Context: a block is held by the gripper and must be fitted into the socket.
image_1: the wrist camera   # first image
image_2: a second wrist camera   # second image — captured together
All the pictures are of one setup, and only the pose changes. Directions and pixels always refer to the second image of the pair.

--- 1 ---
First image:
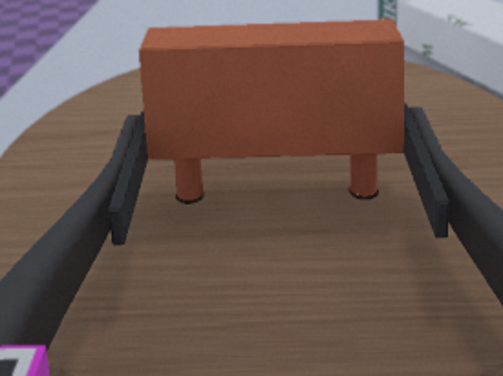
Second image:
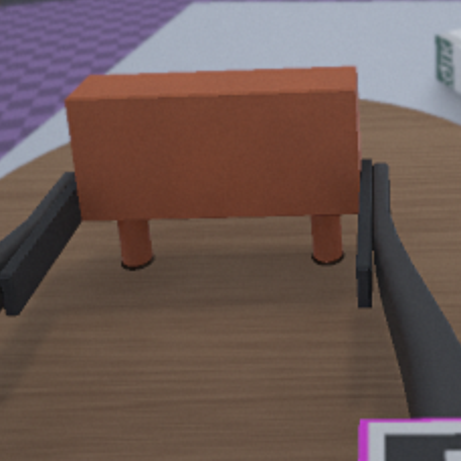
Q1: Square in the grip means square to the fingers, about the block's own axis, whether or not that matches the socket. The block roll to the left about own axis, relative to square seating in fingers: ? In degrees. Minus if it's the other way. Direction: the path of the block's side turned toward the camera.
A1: 0.0
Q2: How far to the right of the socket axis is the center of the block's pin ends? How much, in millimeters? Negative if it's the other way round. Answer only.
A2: 0.0
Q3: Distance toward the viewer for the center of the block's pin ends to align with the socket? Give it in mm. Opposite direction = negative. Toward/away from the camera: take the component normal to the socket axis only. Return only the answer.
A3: 0.0
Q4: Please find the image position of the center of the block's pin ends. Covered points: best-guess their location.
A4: [232, 257]
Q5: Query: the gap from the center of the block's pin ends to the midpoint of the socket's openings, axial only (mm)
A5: 0.2 mm

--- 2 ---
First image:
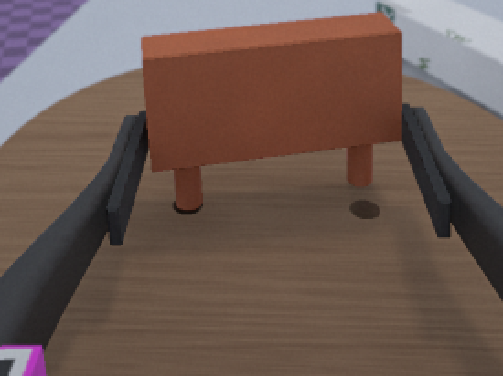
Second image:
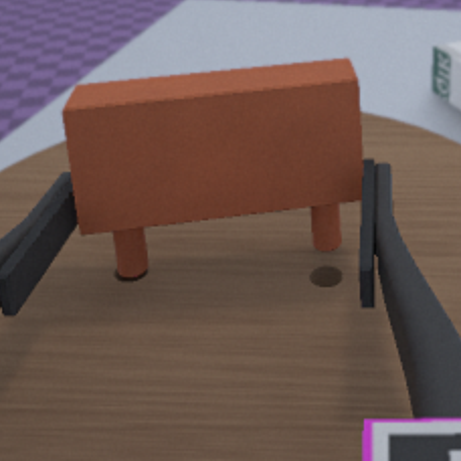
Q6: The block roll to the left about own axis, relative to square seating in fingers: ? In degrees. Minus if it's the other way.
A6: -10.3
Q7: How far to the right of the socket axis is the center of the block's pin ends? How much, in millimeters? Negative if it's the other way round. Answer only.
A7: +0.8
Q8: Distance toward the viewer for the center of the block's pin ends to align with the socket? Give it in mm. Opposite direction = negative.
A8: +3.3
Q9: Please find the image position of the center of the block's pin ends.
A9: [232, 257]
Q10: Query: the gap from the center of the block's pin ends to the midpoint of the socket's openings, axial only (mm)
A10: 1.3 mm

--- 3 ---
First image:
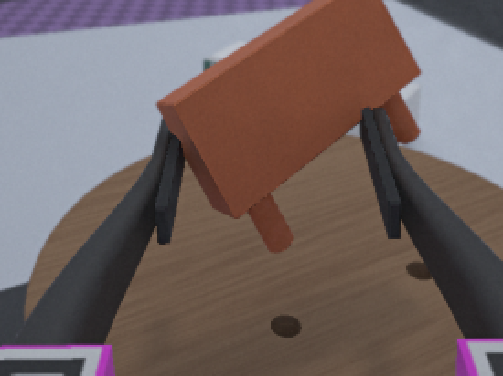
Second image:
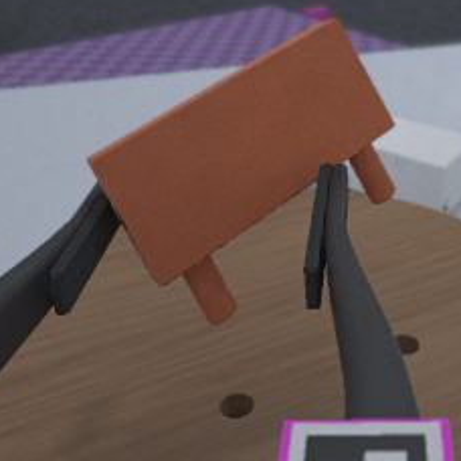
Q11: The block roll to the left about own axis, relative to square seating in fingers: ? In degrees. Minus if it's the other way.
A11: -29.3
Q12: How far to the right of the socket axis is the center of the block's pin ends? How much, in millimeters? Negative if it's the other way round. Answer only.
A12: -3.6
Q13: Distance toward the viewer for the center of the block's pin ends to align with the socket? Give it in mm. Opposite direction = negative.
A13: -2.1
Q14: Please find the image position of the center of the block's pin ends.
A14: [309, 253]
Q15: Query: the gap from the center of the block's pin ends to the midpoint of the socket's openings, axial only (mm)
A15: 27.7 mm

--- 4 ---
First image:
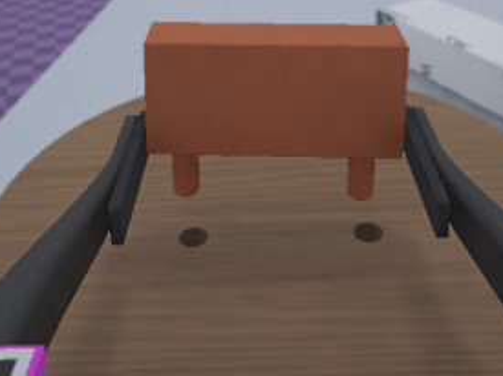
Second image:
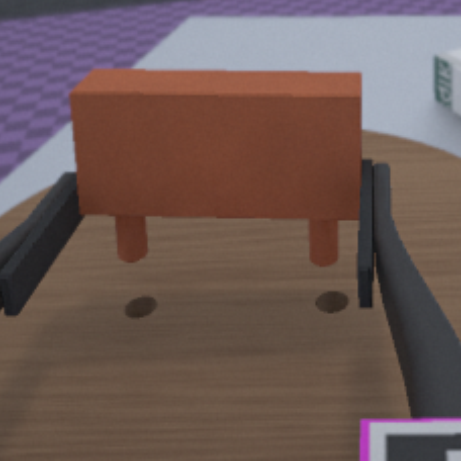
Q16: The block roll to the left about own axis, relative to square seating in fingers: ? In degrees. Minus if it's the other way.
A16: 0.0
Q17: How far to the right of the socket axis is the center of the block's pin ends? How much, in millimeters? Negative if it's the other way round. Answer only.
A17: -0.6
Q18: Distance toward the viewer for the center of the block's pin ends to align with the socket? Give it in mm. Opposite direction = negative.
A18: +3.1
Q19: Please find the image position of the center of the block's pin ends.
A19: [228, 257]
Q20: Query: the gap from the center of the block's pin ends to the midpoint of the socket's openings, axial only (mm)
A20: 8.4 mm

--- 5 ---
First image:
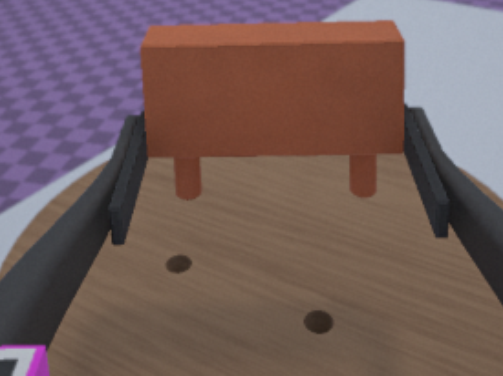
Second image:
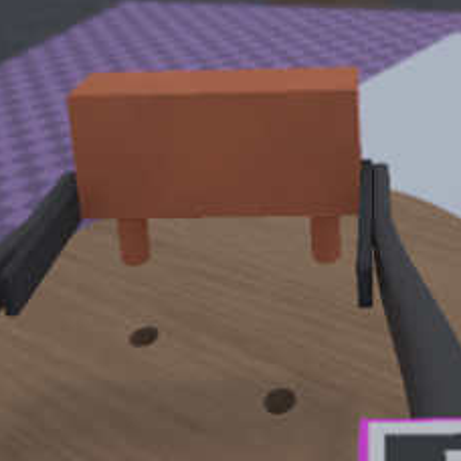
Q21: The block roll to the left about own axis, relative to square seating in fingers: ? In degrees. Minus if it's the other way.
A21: 0.0
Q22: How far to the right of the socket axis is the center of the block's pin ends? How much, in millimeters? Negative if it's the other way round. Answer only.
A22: +6.9
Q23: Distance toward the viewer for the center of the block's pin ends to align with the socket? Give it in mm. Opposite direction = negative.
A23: -5.4
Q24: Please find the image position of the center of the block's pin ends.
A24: [231, 258]
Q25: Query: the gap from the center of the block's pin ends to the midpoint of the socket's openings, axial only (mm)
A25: 27.9 mm

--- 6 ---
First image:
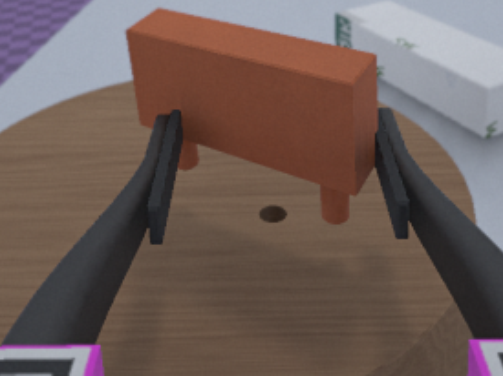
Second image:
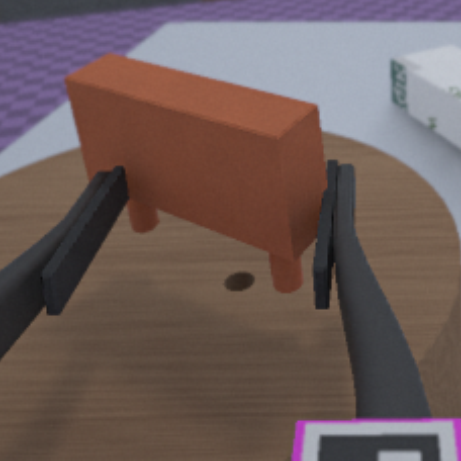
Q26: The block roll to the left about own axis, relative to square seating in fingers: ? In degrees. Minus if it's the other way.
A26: +30.2
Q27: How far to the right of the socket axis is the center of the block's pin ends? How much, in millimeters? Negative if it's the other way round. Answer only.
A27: +12.8
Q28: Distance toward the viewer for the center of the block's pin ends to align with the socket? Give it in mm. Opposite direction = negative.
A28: -10.7
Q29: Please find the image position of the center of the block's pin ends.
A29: [212, 253]
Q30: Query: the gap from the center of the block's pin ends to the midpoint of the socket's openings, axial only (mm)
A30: 10.9 mm
